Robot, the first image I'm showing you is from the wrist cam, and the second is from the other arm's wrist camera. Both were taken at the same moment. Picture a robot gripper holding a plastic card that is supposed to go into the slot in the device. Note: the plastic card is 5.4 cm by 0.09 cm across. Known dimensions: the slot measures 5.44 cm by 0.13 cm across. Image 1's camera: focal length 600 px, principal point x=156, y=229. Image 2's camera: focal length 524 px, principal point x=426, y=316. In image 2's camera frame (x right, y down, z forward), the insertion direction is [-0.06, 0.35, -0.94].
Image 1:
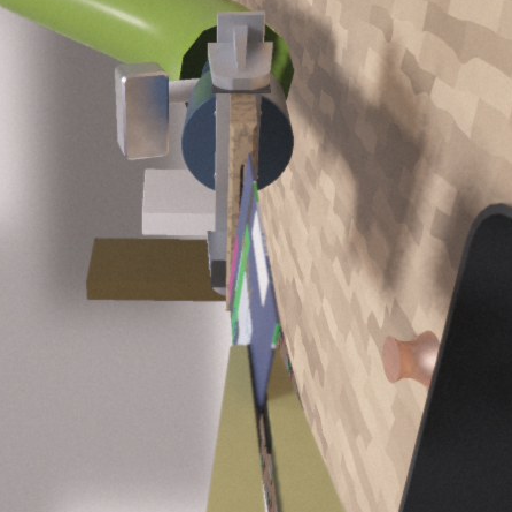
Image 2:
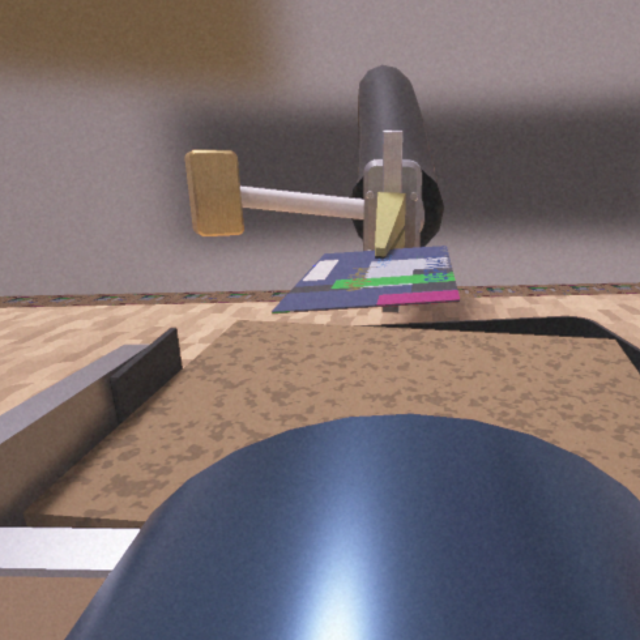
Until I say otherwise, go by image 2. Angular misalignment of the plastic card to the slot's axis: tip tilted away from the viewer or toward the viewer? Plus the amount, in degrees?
toward, 4 degrees
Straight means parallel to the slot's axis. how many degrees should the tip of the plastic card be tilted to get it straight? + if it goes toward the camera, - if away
-4°
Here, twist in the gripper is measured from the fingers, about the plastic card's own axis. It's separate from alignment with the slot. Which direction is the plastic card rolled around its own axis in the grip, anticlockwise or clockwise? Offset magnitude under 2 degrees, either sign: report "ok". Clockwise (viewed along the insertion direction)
clockwise
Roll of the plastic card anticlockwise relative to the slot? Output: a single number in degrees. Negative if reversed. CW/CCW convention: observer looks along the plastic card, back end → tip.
-6
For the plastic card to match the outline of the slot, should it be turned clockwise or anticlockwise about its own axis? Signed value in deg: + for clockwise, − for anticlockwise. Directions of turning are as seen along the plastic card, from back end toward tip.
-6
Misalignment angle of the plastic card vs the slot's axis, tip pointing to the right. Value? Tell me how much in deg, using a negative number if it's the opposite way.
3
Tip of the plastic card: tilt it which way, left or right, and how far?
3° to the left
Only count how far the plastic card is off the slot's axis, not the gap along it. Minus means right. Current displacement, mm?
15.7 mm
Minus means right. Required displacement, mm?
-15.7 mm
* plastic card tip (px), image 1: x=238, y=224
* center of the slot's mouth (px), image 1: x=240, y=225
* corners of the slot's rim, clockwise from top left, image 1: x=240, y=167, x=244, y=167, x=239, y=277, x=236, y=277
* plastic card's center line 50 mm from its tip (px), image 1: x=248, y=315
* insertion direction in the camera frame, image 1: [0.11, -0.57, 0.82]
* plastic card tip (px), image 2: x=365, y=306
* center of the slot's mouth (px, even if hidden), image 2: x=415, y=345
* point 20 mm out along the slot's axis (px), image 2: x=421, y=316
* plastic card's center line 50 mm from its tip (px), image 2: x=379, y=268
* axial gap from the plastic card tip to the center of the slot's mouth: 22.9 mm
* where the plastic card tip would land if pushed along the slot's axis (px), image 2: x=349, y=337
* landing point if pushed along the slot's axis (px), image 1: x=238, y=190
